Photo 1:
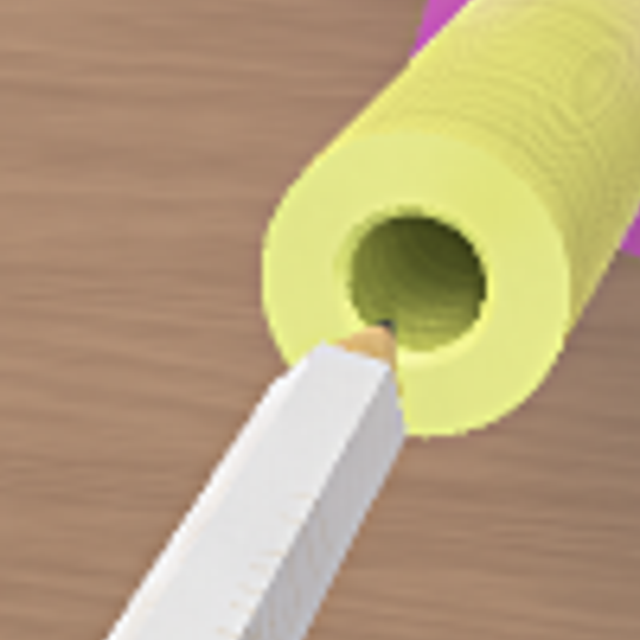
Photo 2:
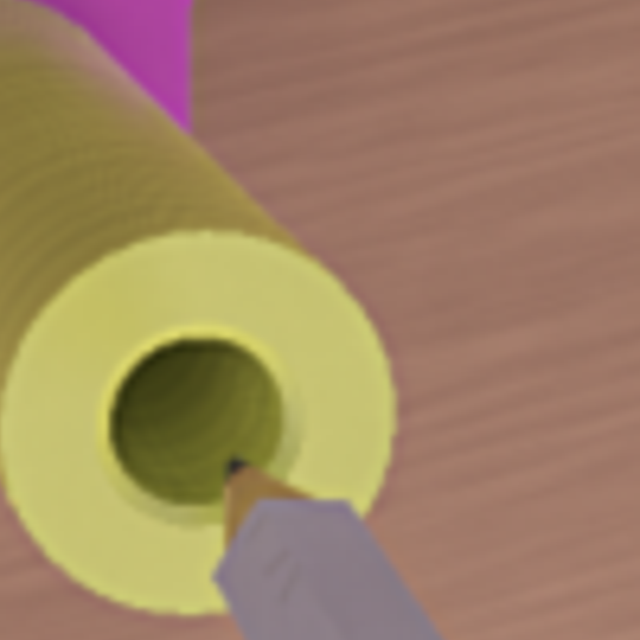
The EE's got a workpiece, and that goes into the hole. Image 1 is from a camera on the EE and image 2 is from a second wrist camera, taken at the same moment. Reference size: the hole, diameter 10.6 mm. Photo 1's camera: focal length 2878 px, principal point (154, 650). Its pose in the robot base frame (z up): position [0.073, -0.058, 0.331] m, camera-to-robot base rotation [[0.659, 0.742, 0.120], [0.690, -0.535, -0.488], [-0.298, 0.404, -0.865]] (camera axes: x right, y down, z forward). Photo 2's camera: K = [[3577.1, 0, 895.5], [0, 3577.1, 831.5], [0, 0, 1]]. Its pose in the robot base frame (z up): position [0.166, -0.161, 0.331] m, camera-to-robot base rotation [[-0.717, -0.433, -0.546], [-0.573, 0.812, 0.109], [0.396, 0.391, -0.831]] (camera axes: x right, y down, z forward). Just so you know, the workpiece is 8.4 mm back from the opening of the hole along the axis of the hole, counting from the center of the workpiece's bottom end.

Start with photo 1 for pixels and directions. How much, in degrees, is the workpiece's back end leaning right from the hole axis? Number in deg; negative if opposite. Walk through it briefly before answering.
Leading end at (387, 325)
50 mm back along its center line: (228, 601)
If it were straight, that would be at (186, 595)
The difference has a component of 42.4 px right
At about 17.11 px/mm, that's 42.4 / 17.11 = 2.5 mm
Its back end leans asin(2.5 / 50) = 3° that way, so its leading end points left
=> 3
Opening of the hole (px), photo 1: (413, 287)
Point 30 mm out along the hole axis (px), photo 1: (312, 423)
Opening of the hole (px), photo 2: (201, 426)
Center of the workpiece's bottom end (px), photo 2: (234, 466)
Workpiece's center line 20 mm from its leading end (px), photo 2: (308, 587)
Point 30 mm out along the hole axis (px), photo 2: (335, 597)
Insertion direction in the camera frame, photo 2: [-0.40, -0.39, 0.83]
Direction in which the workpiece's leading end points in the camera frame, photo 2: [-0.35, -0.40, 0.85]
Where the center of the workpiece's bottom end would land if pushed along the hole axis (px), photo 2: (200, 422)
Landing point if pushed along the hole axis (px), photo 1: (413, 290)
